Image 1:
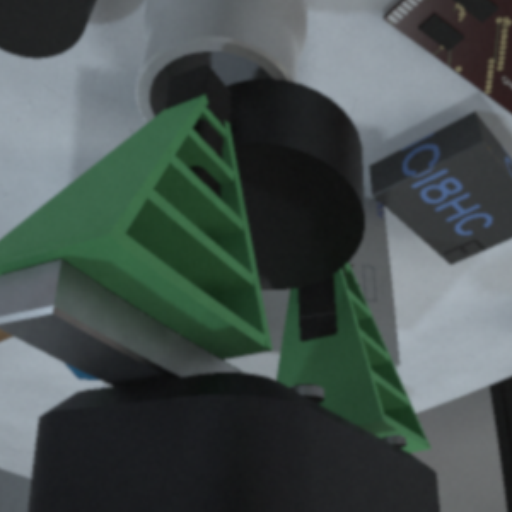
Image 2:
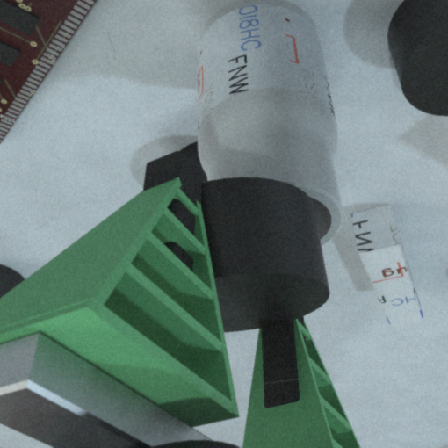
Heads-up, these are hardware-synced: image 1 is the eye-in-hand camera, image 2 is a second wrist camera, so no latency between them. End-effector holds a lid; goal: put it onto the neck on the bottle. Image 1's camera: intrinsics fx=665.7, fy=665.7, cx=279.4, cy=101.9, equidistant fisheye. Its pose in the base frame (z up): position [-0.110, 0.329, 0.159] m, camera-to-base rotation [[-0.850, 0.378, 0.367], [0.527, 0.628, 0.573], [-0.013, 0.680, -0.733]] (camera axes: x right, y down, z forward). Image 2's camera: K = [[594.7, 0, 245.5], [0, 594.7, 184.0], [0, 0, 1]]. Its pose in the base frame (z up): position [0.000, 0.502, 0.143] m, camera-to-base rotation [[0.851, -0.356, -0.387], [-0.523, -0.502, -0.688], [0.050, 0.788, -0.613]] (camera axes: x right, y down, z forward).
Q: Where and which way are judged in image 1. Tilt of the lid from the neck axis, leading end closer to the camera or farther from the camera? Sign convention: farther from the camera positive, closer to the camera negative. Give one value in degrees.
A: 8
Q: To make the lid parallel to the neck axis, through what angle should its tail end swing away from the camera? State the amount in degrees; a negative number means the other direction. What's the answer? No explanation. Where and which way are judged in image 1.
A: 8
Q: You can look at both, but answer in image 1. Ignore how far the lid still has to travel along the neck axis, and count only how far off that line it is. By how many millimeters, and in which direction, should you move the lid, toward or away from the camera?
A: 9 mm toward the camera
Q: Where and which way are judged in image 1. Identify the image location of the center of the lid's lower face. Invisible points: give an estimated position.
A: [270, 155]
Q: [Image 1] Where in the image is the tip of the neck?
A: [215, 103]
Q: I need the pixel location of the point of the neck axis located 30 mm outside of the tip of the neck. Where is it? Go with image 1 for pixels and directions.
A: [201, 228]
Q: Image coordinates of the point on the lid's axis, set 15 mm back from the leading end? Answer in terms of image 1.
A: [264, 206]
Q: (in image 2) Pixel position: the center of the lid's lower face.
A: [230, 218]
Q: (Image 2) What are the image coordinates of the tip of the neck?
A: [276, 225]
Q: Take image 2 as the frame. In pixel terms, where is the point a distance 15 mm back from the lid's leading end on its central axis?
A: [237, 284]
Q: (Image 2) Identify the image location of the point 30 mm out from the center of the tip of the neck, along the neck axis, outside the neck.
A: [287, 347]
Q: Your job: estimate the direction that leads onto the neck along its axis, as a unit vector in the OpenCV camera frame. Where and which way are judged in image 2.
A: [-0.05, -0.79, 0.61]
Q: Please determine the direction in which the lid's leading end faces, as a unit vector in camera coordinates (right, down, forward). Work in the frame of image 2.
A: [-0.11, -0.87, 0.48]
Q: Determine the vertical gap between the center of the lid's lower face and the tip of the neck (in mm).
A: 4 mm
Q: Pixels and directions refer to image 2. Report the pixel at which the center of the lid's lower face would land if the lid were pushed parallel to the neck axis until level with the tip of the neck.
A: [229, 202]
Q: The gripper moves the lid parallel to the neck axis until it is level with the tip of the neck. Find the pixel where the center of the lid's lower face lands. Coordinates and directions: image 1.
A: [271, 139]
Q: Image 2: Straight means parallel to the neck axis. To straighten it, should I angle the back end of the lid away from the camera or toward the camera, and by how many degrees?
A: Toward the camera, 9 degrees
